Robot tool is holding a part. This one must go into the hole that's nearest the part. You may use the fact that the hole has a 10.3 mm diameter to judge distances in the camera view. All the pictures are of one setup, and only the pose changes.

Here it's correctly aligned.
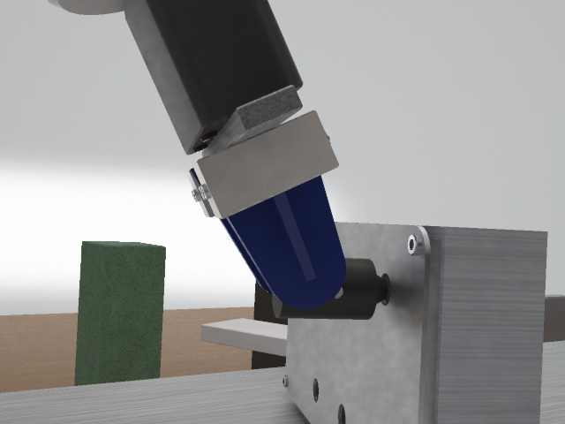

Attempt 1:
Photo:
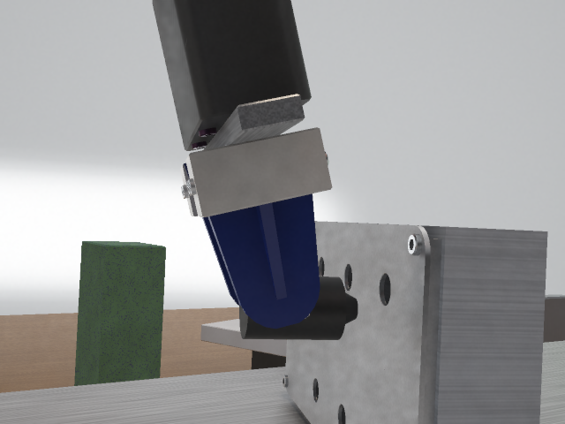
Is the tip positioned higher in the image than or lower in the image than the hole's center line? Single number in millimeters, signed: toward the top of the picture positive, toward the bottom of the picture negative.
-6.2
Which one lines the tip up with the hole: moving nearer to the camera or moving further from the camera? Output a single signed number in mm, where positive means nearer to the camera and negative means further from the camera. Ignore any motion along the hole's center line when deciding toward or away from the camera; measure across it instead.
-3.5
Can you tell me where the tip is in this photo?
(354, 308)
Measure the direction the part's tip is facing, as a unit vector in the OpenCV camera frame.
[0.98, 0.05, 0.19]

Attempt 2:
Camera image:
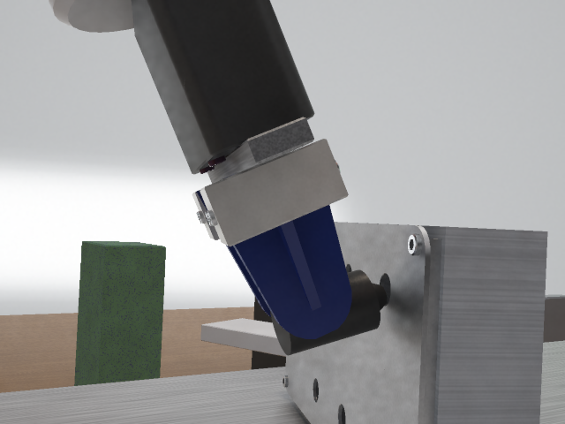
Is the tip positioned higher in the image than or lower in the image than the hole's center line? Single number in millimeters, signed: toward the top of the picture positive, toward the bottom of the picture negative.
-1.7
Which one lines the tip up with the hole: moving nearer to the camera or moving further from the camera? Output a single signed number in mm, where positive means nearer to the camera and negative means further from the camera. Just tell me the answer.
-0.7
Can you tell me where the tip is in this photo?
(382, 294)
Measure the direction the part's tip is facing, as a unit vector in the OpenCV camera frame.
[0.94, -0.23, 0.26]

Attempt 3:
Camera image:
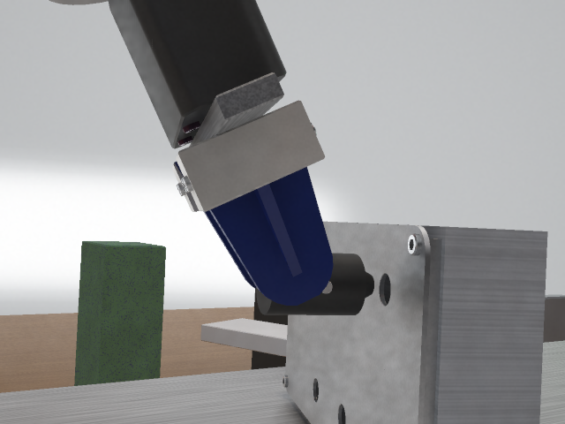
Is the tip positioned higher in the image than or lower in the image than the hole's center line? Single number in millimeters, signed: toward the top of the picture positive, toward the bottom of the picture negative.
1.4
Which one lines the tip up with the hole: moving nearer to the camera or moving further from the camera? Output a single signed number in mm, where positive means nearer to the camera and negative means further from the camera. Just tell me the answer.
-1.2
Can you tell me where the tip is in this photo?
(369, 284)
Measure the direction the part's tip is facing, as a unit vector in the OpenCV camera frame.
[0.95, 0.05, 0.29]

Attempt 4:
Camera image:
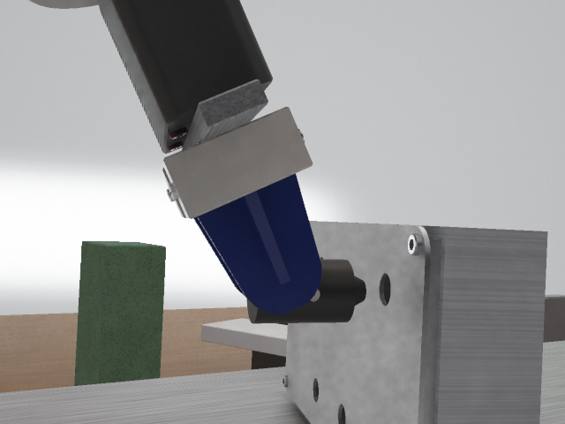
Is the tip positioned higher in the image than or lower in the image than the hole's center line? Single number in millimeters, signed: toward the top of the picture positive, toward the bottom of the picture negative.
-0.6
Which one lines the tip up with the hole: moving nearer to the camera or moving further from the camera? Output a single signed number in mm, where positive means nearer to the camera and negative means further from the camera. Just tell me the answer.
-4.5
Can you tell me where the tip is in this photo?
(362, 290)
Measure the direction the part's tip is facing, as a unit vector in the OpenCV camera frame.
[0.97, 0.03, 0.22]

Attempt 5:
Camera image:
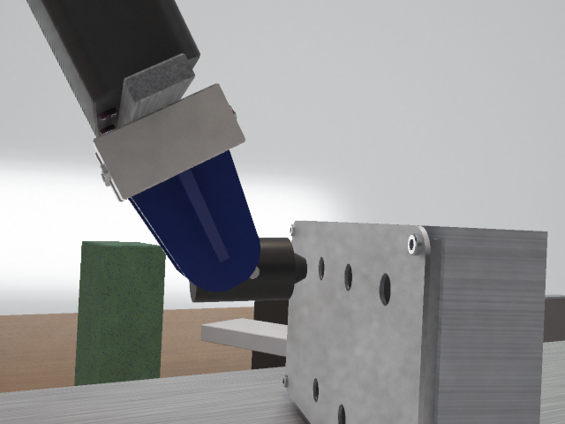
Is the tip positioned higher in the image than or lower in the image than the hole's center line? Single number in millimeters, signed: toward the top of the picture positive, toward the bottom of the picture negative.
6.0
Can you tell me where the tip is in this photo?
(304, 268)
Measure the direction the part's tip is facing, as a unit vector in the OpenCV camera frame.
[0.97, 0.01, 0.26]

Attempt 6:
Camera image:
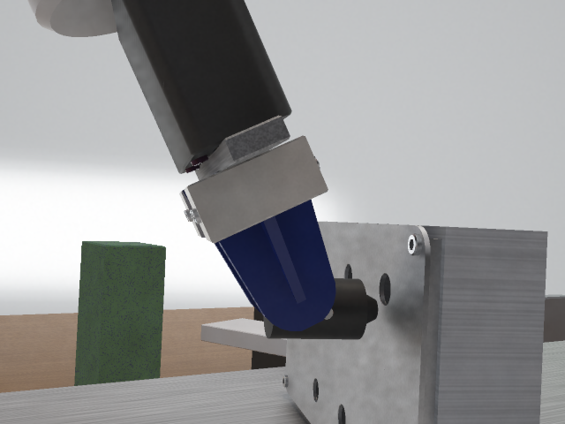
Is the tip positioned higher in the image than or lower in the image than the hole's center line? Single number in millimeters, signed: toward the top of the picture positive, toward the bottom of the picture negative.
-6.4
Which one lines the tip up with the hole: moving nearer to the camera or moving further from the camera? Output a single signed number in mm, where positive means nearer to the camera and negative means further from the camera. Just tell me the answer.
3.3
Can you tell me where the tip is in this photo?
(374, 309)
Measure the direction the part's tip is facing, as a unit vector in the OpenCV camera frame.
[0.98, 0.05, 0.19]

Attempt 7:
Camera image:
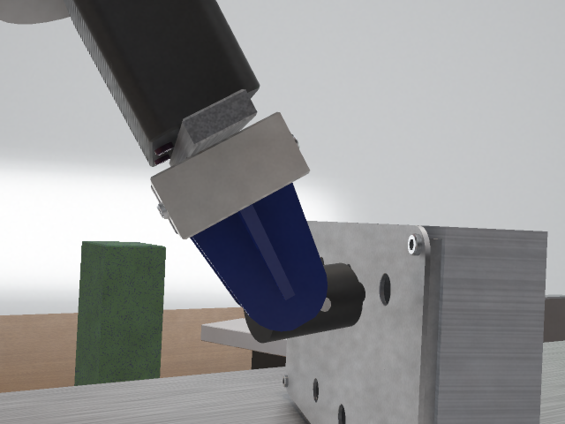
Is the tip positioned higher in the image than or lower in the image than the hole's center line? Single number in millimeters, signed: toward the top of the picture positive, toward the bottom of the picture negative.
-1.0
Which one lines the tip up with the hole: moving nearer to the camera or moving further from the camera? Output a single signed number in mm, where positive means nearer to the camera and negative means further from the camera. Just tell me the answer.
-7.2
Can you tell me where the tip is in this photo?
(359, 292)
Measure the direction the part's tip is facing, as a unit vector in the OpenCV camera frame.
[0.88, -0.07, 0.47]
